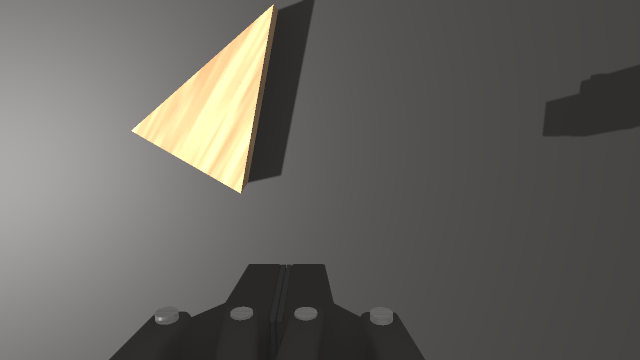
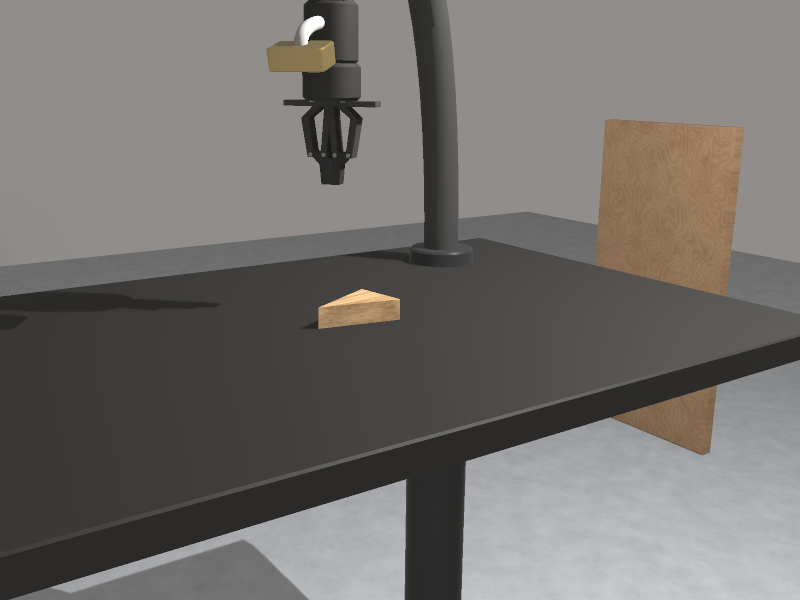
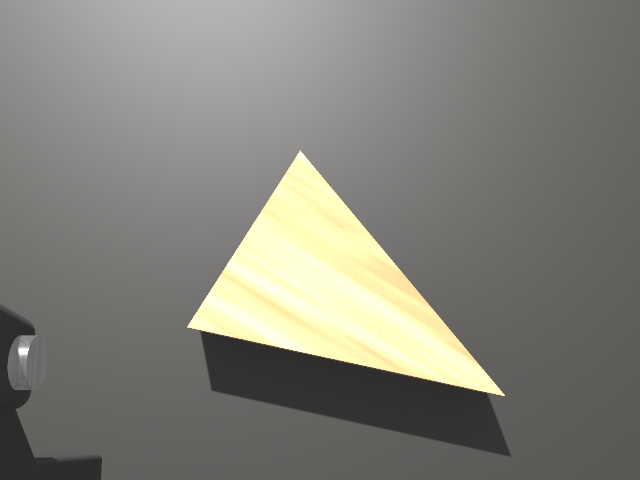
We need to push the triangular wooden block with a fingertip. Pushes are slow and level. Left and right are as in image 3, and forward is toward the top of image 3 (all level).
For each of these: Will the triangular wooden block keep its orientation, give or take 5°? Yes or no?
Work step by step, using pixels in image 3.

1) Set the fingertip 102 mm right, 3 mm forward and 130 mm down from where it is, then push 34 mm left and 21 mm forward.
Center of mass: (329, 292)
Path: (546, 427) to (430, 356)
The line of the push goes through the center of mass.
That leaves almost no lever to turn it.
Answer: Yes
